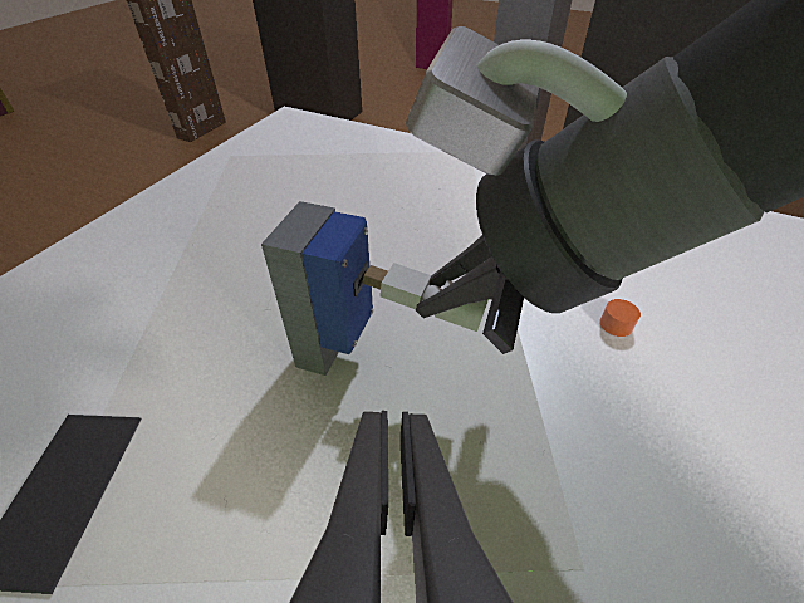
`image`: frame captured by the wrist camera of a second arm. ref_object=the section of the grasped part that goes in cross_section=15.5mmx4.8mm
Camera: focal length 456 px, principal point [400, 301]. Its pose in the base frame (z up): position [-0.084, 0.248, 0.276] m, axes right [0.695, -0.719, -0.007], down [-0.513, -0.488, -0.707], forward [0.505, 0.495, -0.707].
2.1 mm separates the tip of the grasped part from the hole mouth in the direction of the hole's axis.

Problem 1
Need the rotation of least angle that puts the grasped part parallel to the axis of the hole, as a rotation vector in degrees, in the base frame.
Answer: [-6, -3, 2]

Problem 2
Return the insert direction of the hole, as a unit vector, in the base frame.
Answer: [-0.43, 0.90, 0.00]

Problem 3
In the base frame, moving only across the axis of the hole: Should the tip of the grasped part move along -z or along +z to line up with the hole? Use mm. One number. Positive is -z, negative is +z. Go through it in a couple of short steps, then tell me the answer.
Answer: Move toward the bottom of the picture ≈ 4.3 mm, along [-0.63, -0.30, -0.71]
Move to the far side ≈ -0.3 mm, along [0.65, 0.30, -0.70]
z: 4.3 × -0.71 + -0.3 × -0.7 = -2.8 mm
=> 2.8

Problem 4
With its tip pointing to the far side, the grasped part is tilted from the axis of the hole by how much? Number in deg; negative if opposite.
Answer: -3

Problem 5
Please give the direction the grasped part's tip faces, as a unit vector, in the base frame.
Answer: [-0.39, 0.91, 0.12]

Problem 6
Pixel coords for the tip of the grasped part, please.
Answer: [367, 272]

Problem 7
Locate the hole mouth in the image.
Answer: [362, 279]

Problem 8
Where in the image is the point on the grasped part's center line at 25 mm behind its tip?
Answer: [405, 286]

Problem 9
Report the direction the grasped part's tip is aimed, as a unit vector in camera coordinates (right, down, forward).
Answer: [-0.93, -0.33, 0.17]

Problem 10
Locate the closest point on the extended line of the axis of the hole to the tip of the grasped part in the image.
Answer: [365, 279]

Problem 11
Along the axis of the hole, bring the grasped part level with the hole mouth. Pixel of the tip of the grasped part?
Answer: [364, 272]

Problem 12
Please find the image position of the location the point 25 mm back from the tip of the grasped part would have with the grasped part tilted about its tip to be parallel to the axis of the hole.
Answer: [406, 281]
